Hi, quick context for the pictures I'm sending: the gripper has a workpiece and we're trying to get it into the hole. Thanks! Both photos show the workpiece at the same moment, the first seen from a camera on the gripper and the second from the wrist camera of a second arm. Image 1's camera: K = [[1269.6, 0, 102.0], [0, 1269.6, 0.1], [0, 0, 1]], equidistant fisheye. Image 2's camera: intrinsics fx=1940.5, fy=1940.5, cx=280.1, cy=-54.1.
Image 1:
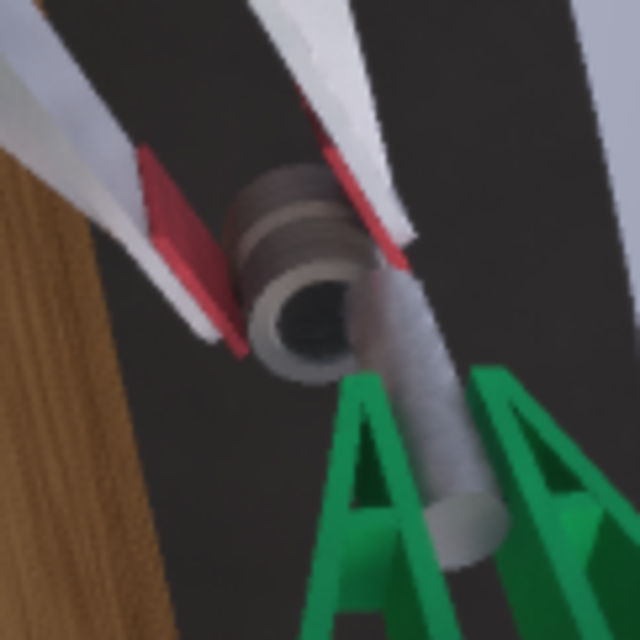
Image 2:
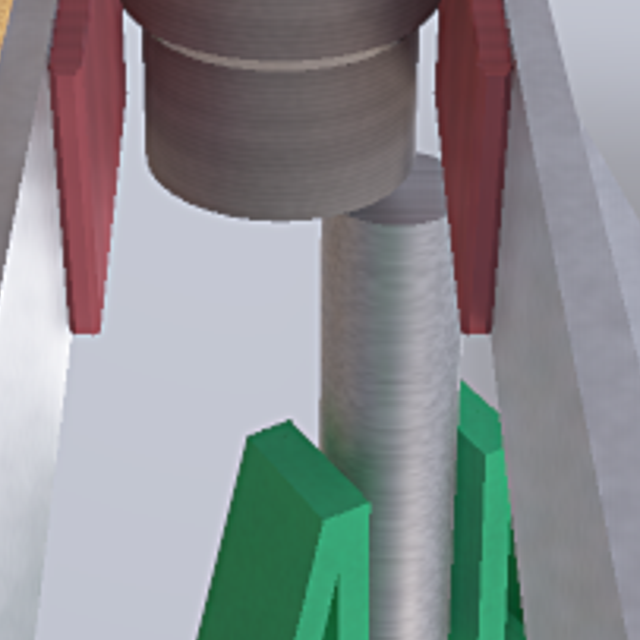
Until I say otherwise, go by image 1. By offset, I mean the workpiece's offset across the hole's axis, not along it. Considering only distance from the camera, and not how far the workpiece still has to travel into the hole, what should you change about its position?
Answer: Move it farther from the camera
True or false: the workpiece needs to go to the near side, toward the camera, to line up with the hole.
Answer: False
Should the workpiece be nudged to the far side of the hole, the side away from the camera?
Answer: Yes
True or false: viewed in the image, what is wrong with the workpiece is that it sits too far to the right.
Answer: True
